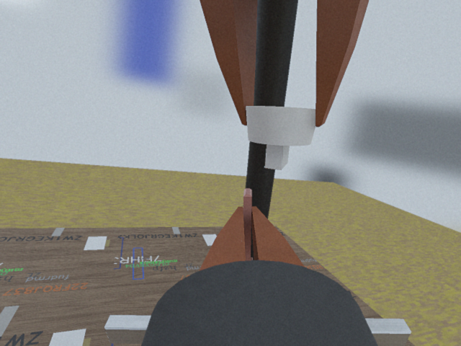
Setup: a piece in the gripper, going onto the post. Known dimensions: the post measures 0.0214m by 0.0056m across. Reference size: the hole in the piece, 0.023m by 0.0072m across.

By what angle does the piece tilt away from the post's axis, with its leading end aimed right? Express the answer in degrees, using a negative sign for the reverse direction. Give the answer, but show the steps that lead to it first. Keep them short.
Leading end at x=276, y=165
30 mm back along its center line: x=281, y=118
If it were straight, that would be at x=278, y=118
The difference has a component of 2.5 px right
At about 1.6 px/mm, that's 2.5 / 1.6 = 1.6 mm
Its rear end leans asin(1.6 / 30) = 3° that way, so its leading end points left
Answer: -3
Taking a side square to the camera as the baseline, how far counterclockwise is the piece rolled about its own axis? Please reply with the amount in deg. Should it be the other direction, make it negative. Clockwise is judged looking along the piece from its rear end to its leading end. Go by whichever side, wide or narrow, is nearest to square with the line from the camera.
-9
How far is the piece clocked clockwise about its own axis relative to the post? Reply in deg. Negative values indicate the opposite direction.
16
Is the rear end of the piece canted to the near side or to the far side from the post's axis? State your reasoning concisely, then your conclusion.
If it were straight, the piece would be seen about 83° from end-on
It's seen about 79° from end-on
Its rear end leans 83 - 79 = 4° to the near side, so its leading end points to the far side
Answer: Near side
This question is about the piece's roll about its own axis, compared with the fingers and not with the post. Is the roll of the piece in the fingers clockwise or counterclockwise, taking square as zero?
Counterclockwise
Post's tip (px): x=247, y=191
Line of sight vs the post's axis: 77°
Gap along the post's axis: 19.4 mm
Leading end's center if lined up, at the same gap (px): x=248, y=163
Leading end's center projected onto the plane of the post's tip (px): x=275, y=194
